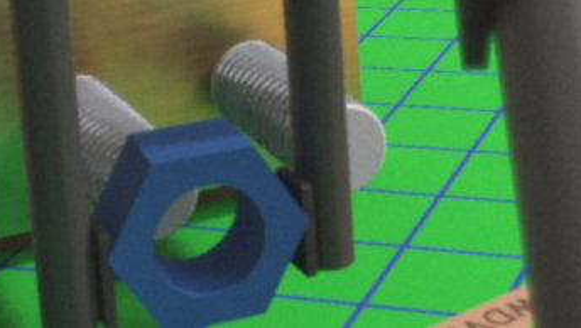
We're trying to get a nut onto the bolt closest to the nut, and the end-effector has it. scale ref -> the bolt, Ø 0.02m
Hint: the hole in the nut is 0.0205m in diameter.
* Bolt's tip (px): (151, 196)
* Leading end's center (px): (184, 206)
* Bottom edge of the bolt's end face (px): (152, 240)
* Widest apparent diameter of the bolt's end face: 96 px
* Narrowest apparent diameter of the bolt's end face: 83 px
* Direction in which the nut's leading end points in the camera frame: [-0.33, -0.18, 0.93]
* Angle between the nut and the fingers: 90 deg
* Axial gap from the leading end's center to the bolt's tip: 1.3 cm
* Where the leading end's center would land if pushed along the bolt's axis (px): (161, 183)
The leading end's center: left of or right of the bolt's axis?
Right
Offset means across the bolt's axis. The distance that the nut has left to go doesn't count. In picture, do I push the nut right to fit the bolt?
No
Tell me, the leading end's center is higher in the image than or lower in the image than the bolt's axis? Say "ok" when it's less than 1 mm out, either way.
Higher
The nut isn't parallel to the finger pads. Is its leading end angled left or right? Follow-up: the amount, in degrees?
Right, 6 deg
